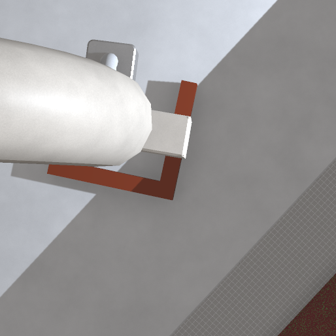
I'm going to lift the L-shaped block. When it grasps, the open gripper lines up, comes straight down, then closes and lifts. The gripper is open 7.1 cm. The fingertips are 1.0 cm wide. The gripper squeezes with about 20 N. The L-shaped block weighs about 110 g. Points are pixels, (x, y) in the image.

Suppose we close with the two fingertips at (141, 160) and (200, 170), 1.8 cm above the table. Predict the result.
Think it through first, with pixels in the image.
Way in: clear.
The fingers overlap it by 0.5 cm from their tips.
Width at the pads: 1.8 cm
Once gripped, the pads press on it head-on.
Weight: about 110 g
Center of mass: (142, 158), 3.8 cm horizontally from the middle of where it's gripped
The pads can hold that.
Answer: It's held firmly, and lifts cleanly.
